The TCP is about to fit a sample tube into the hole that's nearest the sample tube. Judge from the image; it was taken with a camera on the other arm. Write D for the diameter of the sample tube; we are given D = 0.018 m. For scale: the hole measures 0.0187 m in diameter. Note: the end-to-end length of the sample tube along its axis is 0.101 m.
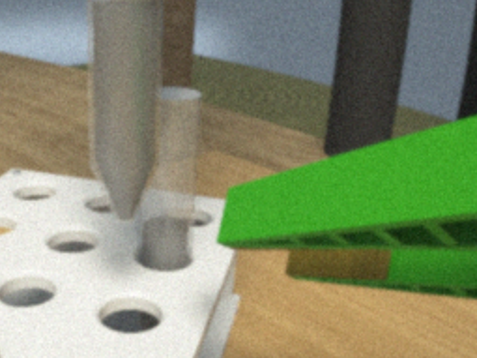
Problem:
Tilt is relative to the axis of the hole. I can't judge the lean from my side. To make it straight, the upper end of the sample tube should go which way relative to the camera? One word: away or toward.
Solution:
toward
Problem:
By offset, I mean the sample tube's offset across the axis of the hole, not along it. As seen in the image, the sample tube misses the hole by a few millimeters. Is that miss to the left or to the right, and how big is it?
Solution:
To the left, 1.5 mm
